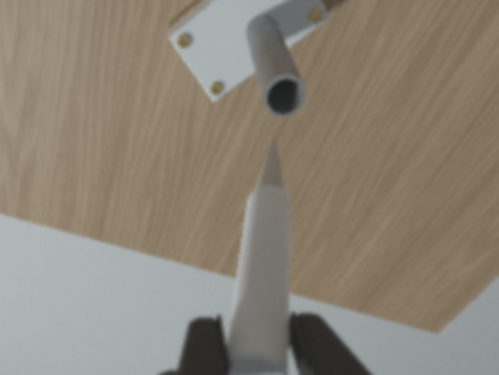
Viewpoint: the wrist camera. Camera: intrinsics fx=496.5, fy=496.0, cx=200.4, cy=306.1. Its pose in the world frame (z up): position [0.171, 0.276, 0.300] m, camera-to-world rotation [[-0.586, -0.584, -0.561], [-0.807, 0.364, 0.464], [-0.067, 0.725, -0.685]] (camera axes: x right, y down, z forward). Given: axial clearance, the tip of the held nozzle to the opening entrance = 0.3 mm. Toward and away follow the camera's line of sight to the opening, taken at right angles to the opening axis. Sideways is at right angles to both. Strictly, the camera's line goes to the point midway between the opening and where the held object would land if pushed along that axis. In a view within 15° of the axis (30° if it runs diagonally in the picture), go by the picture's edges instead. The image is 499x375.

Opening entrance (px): (284, 96)
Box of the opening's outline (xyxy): [267, 78, 301, 114]
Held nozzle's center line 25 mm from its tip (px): (271, 169)
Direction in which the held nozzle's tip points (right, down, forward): [0.14, -0.65, 0.75]
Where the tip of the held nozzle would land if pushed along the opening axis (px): (273, 141)
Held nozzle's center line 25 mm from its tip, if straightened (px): (281, 172)
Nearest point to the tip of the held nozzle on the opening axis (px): (284, 97)
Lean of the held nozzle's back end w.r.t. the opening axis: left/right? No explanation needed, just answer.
Left
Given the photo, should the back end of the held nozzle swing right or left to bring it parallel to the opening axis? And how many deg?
7 degrees right
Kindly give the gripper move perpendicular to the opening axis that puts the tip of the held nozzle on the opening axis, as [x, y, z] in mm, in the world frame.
[12.7, -12.0, -1.1]
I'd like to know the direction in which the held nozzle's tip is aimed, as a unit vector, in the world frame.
[-0.12, 0.00, -0.99]
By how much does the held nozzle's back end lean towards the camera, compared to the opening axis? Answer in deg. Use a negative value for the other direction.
5
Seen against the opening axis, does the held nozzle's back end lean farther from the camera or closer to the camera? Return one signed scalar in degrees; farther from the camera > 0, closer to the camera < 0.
-5
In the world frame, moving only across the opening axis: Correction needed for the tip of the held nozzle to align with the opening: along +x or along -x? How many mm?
12.7 mm +x
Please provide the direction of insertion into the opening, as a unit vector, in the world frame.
[0.00, 0.10, -1.00]
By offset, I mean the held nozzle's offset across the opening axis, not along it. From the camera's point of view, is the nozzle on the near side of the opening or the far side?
The far side.
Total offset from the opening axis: 17.5 mm
